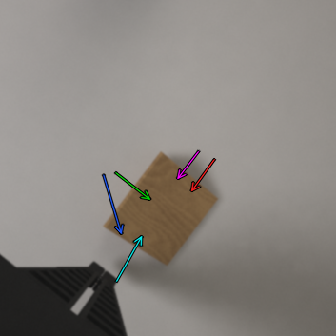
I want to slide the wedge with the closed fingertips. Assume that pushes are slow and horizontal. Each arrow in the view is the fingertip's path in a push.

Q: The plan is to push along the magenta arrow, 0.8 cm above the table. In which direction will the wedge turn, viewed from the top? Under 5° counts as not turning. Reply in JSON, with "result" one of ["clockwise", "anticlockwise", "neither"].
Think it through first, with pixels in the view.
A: The push goes from (198, 151) to (178, 178).
In the view, it goes mostly down.
The center of mass is at (156, 204).
The push's line passes through the center of mass.
Pushing down, through the center of mass, slides it with almost no turn.
Answer: {"result": "neither"}
